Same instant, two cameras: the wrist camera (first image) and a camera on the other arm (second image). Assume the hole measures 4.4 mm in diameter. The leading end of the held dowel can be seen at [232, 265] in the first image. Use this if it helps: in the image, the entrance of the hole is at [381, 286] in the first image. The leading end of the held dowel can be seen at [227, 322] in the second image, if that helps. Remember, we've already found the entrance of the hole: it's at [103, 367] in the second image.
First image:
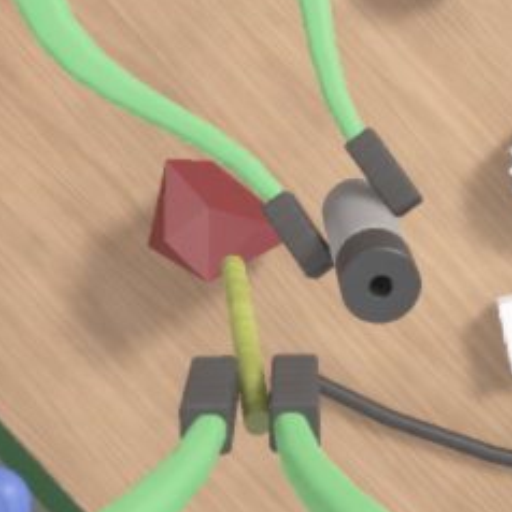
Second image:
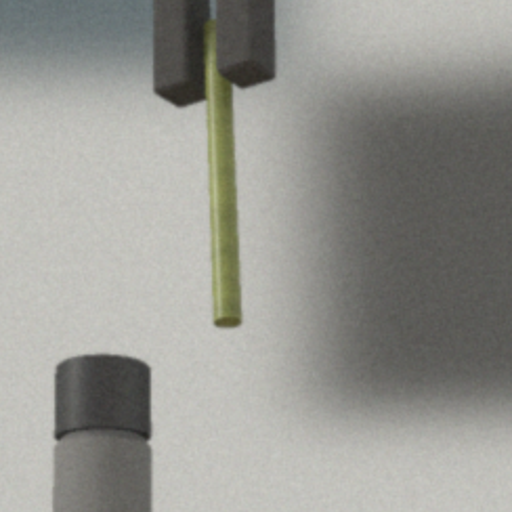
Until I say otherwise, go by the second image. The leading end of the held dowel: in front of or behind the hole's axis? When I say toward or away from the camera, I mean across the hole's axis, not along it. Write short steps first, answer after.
The second image: tip at [227, 322], hole at [103, 367]
The first image: tip at [232, 265], hole at [381, 286]
Let g be the gap along the axis, d the offset away from the second image's camera, and s the offset to the right in the second image
s ≈ 18.4 mm
In the second image it looks 6.4 mm out along the axis: 0.96 g - 0.29 d + 0.02 s = 6.4
In the first image it looks -11.8 mm out along the axis: 0.39 g + 0.87 d + 0.3 s = -11.8
Solving: g = 0.2 mm, d = -20.0 mm
So: In front
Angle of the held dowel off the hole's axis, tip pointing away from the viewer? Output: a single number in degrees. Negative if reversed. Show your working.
Tip at [227, 322]
30 mm back along its center line: [221, 140]
If it were straight, that would be at [223, 128]
The difference has a component of 10.3 px away from the viewer
At about 3.31 px/mm, that's 10.3 / 3.31 = 3.1 mm
Its back end leans asin(3.1 / 30) = 6° that way, so its tip points toward the viewer
So: -6
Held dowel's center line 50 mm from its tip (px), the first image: [258, 420]
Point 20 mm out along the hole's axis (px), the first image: [396, 331]
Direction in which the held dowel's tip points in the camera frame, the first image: [-0.16, -0.39, 0.91]
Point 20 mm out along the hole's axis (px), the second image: [104, 248]
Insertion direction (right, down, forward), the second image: [0.02, 0.96, -0.27]
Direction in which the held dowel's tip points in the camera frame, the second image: [0.02, 0.93, -0.37]
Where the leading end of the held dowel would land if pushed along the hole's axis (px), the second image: [227, 325]
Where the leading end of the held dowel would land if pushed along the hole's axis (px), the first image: [232, 265]
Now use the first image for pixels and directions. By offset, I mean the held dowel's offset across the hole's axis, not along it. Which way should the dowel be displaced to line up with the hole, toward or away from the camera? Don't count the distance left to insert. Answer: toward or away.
away
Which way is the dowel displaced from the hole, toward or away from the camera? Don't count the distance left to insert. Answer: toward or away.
toward
